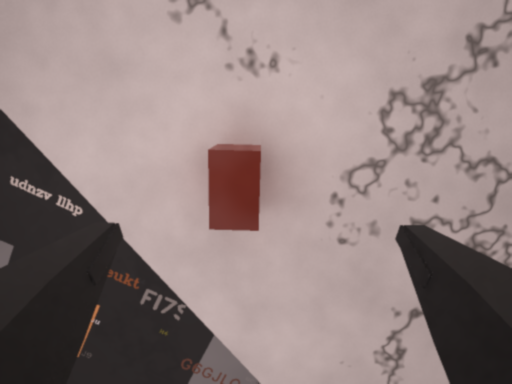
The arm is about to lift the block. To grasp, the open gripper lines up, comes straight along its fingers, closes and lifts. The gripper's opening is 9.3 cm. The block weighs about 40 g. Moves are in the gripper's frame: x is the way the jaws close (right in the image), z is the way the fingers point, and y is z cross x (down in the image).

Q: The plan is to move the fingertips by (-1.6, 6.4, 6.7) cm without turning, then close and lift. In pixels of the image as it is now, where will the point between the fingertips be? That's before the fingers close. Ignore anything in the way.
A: (234, 236)

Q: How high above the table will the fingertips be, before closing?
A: 1.0 cm

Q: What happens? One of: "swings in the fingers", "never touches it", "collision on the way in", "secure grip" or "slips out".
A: never touches it

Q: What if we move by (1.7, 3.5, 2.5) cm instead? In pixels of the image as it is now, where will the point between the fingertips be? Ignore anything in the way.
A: (295, 252)

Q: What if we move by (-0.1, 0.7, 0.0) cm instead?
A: (256, 245)

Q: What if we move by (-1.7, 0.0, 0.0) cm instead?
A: (208, 230)

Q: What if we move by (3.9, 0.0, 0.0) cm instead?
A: (375, 231)
